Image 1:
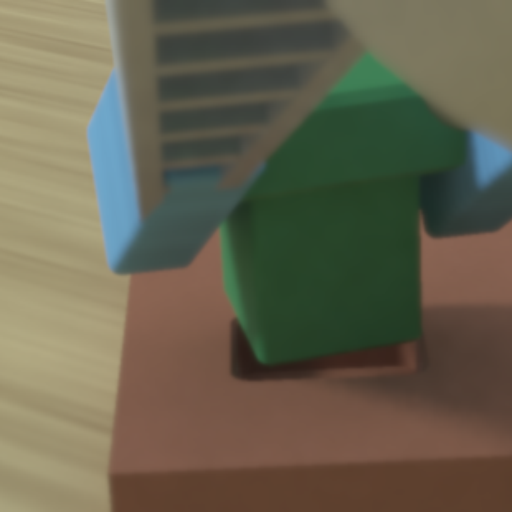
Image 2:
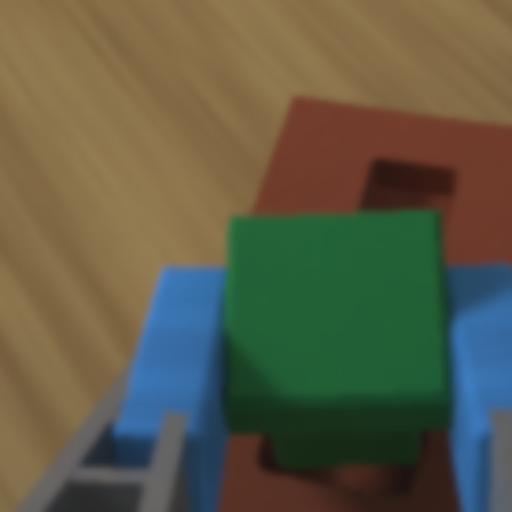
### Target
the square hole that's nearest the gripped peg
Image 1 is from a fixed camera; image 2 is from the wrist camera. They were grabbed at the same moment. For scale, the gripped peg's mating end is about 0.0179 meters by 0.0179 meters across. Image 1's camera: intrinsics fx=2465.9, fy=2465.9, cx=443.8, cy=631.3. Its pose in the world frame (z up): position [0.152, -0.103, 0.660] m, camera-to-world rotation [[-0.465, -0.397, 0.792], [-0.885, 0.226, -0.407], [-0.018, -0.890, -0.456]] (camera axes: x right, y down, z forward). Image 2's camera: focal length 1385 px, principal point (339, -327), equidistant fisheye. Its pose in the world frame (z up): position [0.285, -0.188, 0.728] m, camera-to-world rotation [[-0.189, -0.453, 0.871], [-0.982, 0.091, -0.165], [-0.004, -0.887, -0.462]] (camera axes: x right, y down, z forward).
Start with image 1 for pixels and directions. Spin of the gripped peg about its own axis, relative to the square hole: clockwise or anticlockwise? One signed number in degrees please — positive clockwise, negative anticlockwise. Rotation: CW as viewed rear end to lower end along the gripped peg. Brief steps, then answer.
Across its lower end, its midline runs from (249, 329) to (393, 305)
Matched to the square hole, that would run from (246, 321) to (396, 313)
So it's rolled about 13° anticlockwise
Answer: -13
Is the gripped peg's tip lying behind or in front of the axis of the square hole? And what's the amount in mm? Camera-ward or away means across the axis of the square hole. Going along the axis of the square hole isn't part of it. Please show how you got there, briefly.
Image 1: lower end at (321, 317), square hole at (327, 342)
Image 2: lower end at (347, 406), square hole at (350, 421)
Let g be the gap along the axis, d the offset away from image 1's camera, and s the offset to the right in image 1
s ≈ -0.5 mm
In image 1 it looks 2.8 mm out along the axis: 0.94 g + 0.35 d = 2.8
In image 2 it looks 2.0 mm out along the axis: 0.52 g + 0.83 d - 0.19 s = 2.0
Solving: g = 2.8 mm, d = 0.6 mm
Answer: Behind, 0.6 mm
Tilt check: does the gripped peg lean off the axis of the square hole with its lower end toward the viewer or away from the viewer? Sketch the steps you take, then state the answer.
If it were straight, the gripped peg would be seen about 70° from end-on
It's seen about 60° from end-on
Its rear end leans 70 - 60 = 10° toward the viewer, so its lower end points away from the viewer
Answer: Away
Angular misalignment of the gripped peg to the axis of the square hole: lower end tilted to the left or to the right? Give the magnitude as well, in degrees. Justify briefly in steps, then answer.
Lower end at (321, 317)
20 mm back along its center line: (314, 148)
If it were straight, that would be at (314, 136)
The difference has a component of 0.6 px to the left
At about 9.62 px/mm, that's 0.6 / 9.62 = 0.1 mm
Its rear end leans asin(0.1 / 20) = 0° that way
Answer: 0 degrees
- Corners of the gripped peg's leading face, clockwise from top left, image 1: (231, 294), (373, 271), (415, 341), (267, 366)
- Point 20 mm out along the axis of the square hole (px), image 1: (320, 163)
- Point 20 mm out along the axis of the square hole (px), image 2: (350, 337)
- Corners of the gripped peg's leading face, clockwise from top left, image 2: (285, 354), (407, 350), (412, 460), (284, 464)
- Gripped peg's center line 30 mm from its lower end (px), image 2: (335, 307)
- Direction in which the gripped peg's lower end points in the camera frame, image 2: [0.05, 0.80, 0.60]
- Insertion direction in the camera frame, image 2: [0.00, 0.89, 0.46]
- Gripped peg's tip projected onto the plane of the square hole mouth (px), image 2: (347, 417)
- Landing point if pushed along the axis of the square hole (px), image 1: (322, 341)
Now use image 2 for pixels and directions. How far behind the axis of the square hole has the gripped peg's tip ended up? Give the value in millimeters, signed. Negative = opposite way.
0.6
